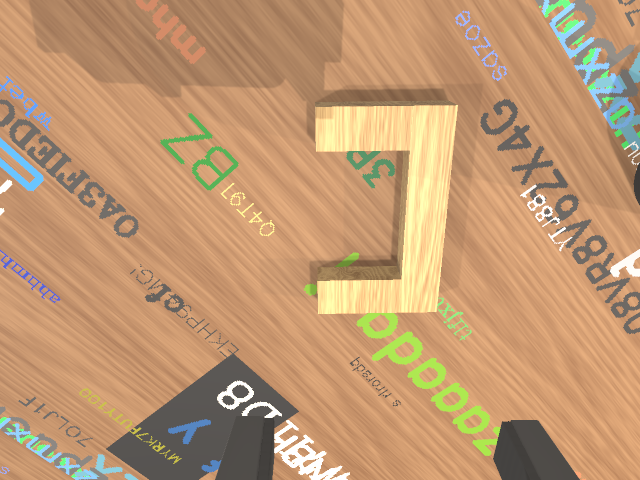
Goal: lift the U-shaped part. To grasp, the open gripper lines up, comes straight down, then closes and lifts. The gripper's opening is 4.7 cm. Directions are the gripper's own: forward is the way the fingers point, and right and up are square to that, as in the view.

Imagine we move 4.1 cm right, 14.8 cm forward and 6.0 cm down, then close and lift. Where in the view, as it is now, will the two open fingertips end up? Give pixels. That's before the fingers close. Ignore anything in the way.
[370, 309] and [456, 311]

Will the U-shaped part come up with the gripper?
No

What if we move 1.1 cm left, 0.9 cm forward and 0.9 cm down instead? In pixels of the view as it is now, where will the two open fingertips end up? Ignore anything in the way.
[228, 435] and [428, 438]

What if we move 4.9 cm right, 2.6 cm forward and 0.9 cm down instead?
[462, 389] and [634, 391]

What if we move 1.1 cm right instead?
[324, 435] and [544, 438]
